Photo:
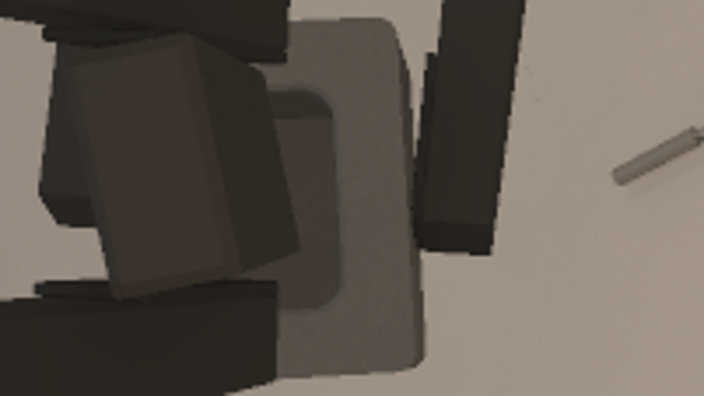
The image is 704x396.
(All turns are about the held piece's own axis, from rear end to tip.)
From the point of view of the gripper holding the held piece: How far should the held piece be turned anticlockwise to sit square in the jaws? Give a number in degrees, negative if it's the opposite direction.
-14
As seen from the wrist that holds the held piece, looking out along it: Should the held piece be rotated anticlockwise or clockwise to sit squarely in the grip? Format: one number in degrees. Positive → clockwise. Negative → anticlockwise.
+14
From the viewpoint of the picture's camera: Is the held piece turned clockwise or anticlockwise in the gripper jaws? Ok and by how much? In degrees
14 degrees anticlockwise
